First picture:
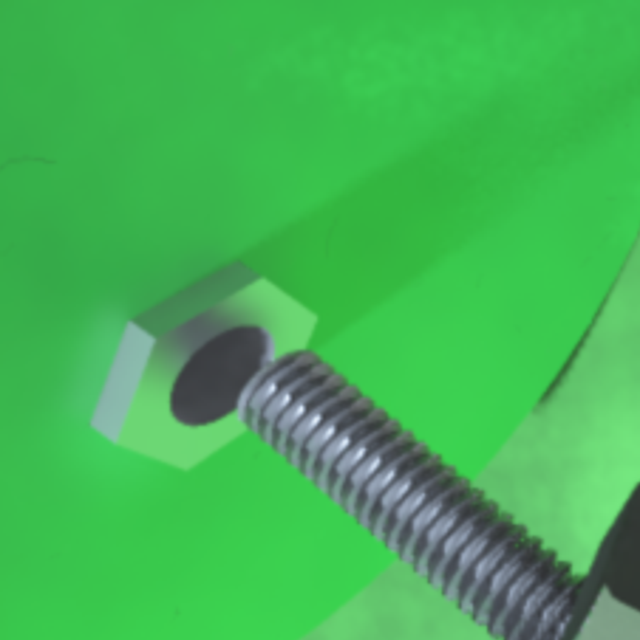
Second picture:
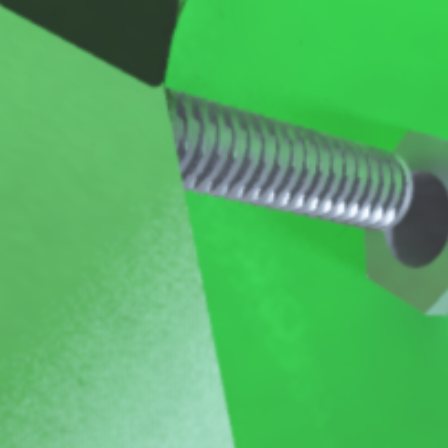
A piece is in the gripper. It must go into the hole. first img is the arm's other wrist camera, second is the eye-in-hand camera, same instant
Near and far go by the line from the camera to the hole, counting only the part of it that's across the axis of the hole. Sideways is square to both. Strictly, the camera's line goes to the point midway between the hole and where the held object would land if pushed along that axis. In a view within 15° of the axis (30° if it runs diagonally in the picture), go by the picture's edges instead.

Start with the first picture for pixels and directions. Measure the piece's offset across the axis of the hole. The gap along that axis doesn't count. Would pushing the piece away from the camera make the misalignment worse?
Yes
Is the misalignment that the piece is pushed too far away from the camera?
Yes
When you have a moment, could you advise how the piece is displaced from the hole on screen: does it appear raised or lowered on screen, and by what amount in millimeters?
Raised, 1.7 mm
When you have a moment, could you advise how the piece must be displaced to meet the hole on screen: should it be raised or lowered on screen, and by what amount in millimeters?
Lowered, 1.7 mm
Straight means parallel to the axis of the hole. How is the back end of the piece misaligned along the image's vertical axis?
Tilted down
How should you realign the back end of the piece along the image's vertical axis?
Tilt it up
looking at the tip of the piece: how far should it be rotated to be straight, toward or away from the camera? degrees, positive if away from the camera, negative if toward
+3°
